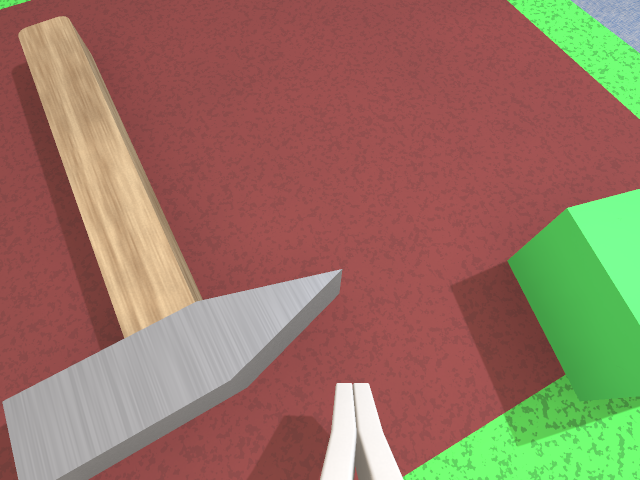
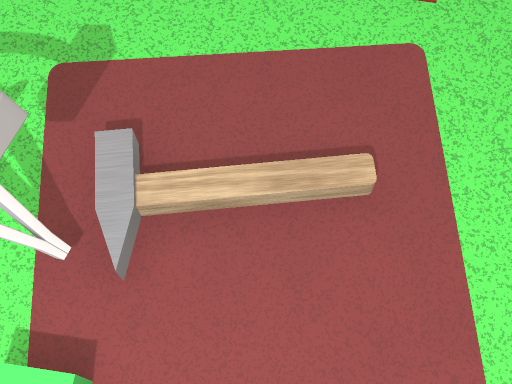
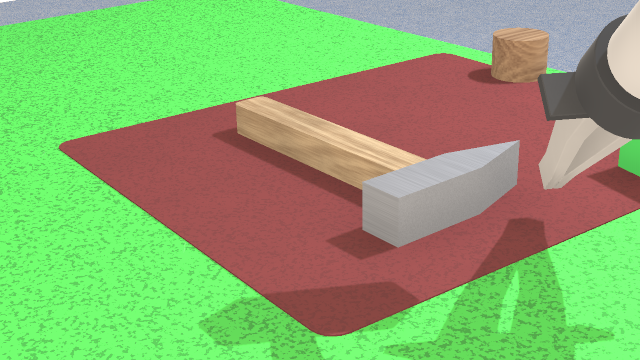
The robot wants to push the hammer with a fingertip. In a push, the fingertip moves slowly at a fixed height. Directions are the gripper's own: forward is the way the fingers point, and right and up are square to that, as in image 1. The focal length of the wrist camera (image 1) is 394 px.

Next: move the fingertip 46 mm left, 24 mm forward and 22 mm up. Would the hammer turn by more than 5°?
Yes.
